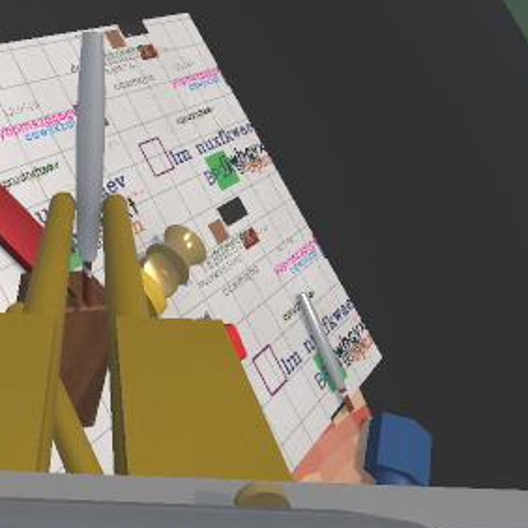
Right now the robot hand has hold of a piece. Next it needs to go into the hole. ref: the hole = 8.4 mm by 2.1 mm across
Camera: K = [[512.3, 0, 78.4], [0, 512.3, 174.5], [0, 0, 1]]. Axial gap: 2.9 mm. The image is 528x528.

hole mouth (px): (71, 292)
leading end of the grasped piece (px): (86, 302)
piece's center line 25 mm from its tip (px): (87, 234)
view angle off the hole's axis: 62°
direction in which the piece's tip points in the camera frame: [-0.02, 0.96, 0.27]
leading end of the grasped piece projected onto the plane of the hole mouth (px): (84, 310)
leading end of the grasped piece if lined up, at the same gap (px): (72, 285)
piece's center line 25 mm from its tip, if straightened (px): (100, 236)
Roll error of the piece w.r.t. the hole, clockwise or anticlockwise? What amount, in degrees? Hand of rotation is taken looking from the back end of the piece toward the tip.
Can't tell exactly from this view: probably between 26° clockwise and 15° anticlockwise. A closer look or another angle would help.
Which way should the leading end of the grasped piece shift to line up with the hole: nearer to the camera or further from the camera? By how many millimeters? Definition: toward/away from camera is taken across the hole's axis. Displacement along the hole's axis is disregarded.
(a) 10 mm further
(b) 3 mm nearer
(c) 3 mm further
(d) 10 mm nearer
a
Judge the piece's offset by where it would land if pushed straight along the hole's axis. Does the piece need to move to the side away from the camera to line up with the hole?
Yes
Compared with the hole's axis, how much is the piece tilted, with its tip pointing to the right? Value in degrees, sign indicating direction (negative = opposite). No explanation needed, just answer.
+10
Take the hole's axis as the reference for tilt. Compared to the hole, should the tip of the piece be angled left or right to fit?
Left.
